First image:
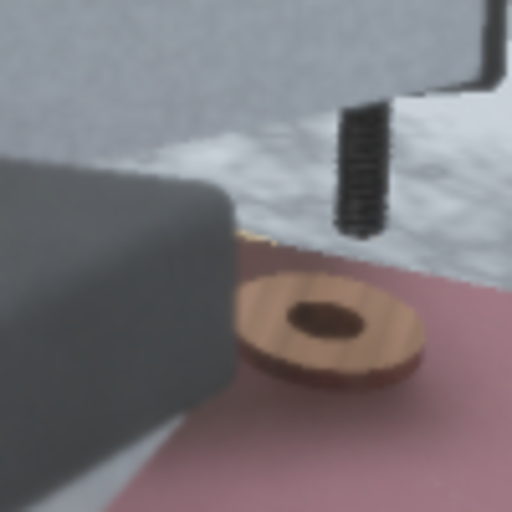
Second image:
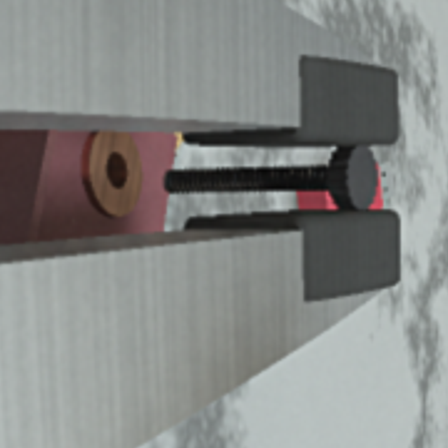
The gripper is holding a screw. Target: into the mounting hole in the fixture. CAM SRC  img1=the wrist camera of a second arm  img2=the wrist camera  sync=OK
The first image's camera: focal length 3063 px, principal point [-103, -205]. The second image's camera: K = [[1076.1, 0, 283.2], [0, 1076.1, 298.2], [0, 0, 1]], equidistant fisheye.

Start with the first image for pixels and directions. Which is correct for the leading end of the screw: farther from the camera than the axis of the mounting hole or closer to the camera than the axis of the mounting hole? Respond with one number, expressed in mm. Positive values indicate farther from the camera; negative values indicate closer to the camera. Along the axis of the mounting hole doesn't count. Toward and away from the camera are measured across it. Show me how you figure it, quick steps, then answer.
The first image: tip at [360, 227], mounting hole at [325, 320]
The second image: tip at [169, 181], mounting hole at [117, 170]
Let g be the gap along the axis, d the offset away from the first image's camera, and s the offset to the right in the first image
s ≈ 1.2 mm
In the first image it looks 5.3 mm out along the axis: 0.88 g + 0.47 d = 5.3
In the second image it looks 2.0 mm across the axis (down is positive): -0.94 d + 0.35 s = 2.0
Solving: g = 6.9 mm, d = -1.7 mm
Final answer: -1.7
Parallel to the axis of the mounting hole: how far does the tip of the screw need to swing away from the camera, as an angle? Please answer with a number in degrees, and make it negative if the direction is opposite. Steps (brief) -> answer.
Tip at [360, 227]
10 mm back along its center line: [367, 66]
If it were straight, that would be at [382, 60]
The difference has a component of 6.7 px closer to the camera
At about 7.31 px/mm, that's 6.7 / 7.31 = 0.9 mm
Its back end leans asin(0.9 / 10) = 5° that way, so its tip points farther from the camera
Final answer: -5
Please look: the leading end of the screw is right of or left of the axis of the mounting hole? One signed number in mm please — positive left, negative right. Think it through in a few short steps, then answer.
Tip at [360, 227], mounting hole at [325, 320]
Gap along the axis ≈ 6.9 mm
Pushed straight in, it lands at [345, 338]
Its miss has a component of 21.5 px right
Scale that way ≈ 18.12 px/mm
Offset = 21.5 / 18.12 = 1.2 mm
Final answer: -1.2
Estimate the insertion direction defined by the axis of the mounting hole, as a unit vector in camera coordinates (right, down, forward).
[-0.07, 0.94, 0.33]
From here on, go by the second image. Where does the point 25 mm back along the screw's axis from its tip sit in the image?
[358, 177]
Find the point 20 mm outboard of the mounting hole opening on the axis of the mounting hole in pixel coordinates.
[264, 153]
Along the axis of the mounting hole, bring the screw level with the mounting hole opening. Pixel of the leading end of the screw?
[121, 186]
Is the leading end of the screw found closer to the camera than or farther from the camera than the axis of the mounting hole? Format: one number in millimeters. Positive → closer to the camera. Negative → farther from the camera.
-0.5
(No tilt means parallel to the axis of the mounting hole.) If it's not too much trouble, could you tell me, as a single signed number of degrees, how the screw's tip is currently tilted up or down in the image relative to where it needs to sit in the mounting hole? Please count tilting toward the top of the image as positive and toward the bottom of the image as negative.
+3°
